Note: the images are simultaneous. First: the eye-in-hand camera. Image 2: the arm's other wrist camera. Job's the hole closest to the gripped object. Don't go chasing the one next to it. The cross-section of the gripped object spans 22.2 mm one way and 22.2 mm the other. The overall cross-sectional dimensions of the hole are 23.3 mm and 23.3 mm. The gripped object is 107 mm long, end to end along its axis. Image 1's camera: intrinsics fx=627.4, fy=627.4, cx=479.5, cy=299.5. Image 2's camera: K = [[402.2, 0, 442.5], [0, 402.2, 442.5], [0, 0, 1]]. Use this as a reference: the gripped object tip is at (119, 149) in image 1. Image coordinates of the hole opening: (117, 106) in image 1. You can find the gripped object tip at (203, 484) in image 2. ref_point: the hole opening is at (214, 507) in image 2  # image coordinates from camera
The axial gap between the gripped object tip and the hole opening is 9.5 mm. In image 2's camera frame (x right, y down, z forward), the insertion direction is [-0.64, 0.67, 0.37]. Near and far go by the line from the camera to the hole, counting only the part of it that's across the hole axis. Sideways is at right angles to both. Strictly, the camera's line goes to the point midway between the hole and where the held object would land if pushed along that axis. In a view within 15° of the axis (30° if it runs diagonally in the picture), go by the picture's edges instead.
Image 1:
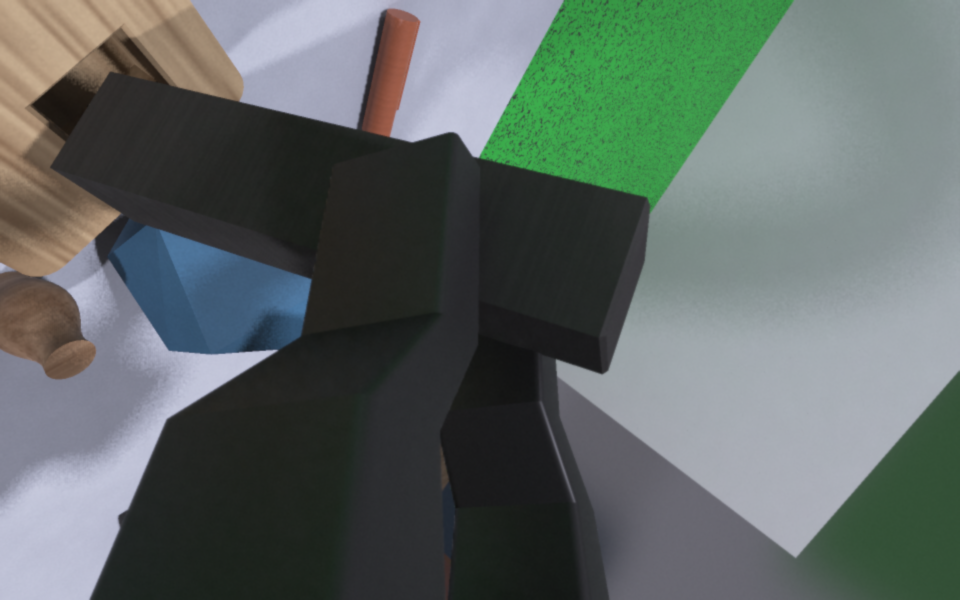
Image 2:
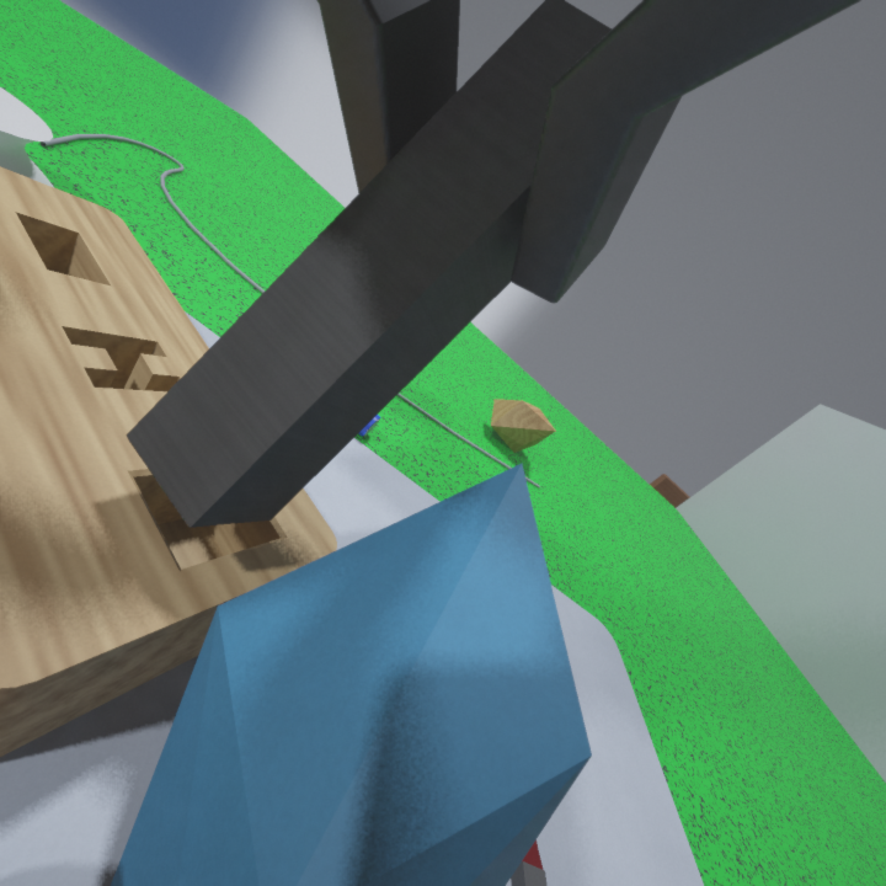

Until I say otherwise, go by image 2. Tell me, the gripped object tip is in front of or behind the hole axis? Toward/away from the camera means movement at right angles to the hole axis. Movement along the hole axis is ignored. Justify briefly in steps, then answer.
Image 2: leading end at (203, 484), hole at (214, 507)
Image 1: leading end at (119, 149), hole at (117, 106)
Let g be the gap along the axis, d the offset away from image 2's camera, and s the offset to the right in image 2
s ≈ -4.3 mm
In image 2 it looks 2.9 mm out along the axis: 0.69 g + 0.72 d + 0.02 s = 2.9
In image 1 it looks 5.5 mm out along the axis: 0.62 g - 0.47 d + 0.63 s = 5.5
Solving: g = 9.5 mm, d = -4.9 mm
So: In front
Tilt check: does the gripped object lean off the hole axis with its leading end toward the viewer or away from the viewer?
Toward
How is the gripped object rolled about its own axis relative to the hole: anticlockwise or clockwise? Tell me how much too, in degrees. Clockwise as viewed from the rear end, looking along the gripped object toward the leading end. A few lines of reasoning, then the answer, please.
Across its leading end, its midline runs from (176, 448) to (231, 523)
Matched to the hole, that would run from (179, 448) to (229, 523)
So it's rolled about 4° anticlockwise
So: Anticlockwise, 4 degrees
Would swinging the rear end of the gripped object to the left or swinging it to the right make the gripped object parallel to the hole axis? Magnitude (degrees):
Left, 9 degrees
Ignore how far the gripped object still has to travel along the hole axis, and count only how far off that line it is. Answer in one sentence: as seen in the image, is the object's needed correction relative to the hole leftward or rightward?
Its needed correction is rightward.
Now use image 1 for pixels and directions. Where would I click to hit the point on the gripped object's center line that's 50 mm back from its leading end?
(321, 206)
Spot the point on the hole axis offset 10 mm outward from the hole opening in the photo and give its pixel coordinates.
(144, 128)
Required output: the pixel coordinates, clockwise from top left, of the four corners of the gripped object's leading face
(108, 76), (176, 136), (130, 215), (52, 165)
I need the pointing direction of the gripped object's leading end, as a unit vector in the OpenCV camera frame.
[-0.91, -0.28, 0.30]
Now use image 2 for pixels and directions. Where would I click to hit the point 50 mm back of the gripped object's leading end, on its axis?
(378, 307)
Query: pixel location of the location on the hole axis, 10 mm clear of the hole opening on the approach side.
(234, 478)
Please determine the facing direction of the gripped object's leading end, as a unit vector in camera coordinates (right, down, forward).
[-0.71, 0.70, 0.05]
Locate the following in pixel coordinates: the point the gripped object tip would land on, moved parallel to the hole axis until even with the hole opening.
(184, 513)
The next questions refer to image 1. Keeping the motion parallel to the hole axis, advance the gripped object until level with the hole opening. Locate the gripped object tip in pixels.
(94, 127)
